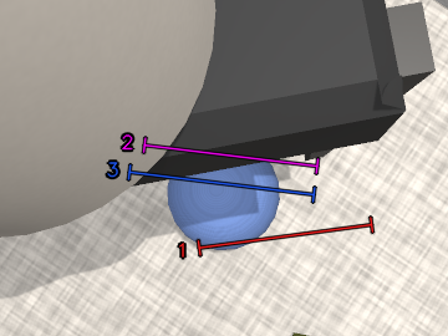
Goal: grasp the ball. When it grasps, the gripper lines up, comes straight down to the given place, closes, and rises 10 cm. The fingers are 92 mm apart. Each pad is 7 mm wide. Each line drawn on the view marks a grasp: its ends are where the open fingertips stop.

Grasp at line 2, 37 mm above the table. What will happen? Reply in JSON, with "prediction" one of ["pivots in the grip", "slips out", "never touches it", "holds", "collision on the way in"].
{"prediction": "slips out"}
